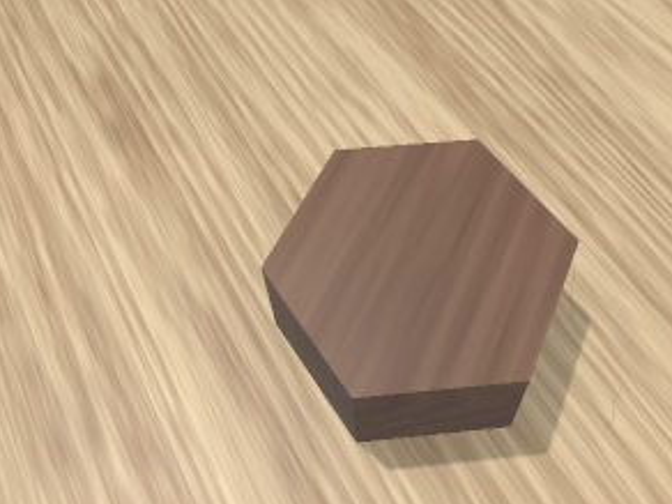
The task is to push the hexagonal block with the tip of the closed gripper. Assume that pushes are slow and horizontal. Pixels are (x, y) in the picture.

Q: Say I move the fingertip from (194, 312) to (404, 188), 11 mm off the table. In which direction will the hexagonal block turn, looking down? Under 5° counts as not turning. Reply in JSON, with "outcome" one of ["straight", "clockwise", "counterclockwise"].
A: {"outcome": "clockwise"}
